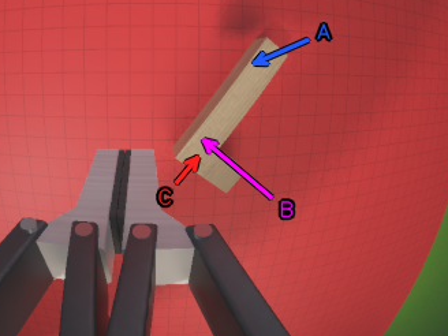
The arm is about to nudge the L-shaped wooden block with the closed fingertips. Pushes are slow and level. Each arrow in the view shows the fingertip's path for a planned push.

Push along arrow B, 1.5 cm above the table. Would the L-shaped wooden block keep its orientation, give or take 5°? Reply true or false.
false
